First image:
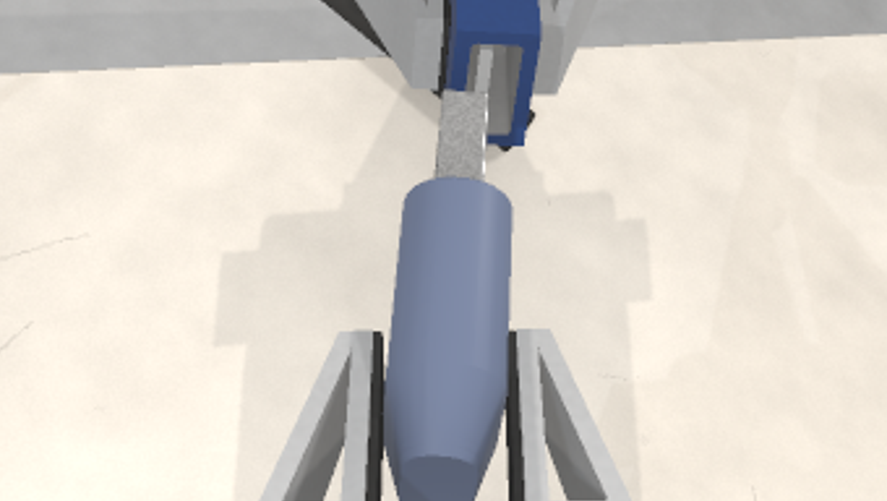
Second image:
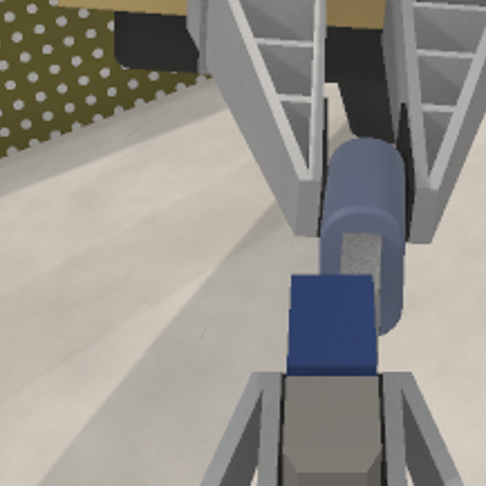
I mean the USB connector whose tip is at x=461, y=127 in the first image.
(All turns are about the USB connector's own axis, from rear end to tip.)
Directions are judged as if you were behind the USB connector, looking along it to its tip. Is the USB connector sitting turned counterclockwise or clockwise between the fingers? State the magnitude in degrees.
4° clockwise
